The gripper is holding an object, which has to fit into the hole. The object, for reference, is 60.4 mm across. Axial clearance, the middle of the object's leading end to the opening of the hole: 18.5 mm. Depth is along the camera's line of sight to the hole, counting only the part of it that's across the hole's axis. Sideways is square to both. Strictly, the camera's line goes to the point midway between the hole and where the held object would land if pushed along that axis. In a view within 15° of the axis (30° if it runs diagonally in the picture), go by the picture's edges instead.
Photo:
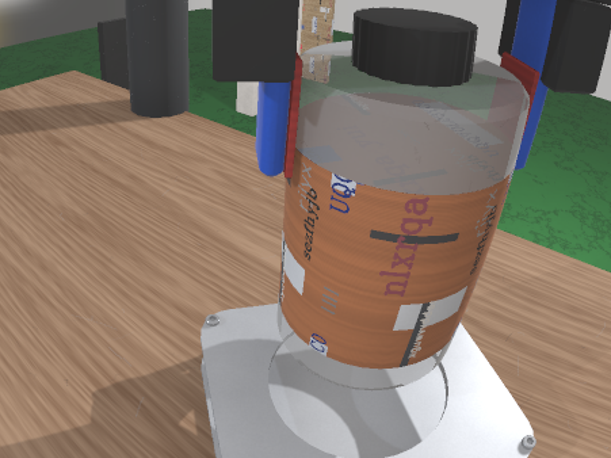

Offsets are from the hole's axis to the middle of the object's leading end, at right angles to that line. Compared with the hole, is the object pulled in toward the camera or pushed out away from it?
Pushed out
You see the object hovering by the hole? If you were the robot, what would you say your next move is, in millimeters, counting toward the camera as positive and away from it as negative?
+9.8 mm
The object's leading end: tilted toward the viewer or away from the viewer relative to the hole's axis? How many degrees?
1 degree away
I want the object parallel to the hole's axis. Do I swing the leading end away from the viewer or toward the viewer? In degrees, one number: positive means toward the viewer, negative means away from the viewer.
+1
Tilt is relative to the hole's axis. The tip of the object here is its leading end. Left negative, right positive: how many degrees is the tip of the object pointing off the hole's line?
2°
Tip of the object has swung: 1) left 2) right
2
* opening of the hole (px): (361, 378)
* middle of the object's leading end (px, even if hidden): (365, 320)
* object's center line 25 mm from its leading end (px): (378, 265)
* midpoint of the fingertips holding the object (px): (400, 160)
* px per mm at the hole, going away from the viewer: 2.2
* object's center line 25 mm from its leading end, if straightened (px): (381, 265)
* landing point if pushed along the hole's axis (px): (354, 354)
